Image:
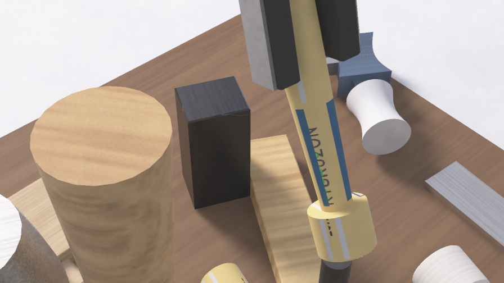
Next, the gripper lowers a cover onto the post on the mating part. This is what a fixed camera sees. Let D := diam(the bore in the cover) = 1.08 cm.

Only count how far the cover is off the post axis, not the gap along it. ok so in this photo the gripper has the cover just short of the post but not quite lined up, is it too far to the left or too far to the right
too far to the right
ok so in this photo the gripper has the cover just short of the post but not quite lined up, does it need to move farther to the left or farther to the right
farther to the left
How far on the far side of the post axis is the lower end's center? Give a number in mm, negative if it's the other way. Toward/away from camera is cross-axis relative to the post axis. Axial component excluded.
-7
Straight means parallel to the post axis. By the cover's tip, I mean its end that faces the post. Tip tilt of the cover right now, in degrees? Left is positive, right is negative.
-20°
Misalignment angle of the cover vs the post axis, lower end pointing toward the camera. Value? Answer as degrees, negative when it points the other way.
26
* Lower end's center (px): (347, 247)
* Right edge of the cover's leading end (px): (377, 243)
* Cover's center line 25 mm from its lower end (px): (329, 173)
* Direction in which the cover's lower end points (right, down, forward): [0.25, 0.93, 0.28]
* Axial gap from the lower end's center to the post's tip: 15 mm
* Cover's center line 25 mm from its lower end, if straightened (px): (355, 195)
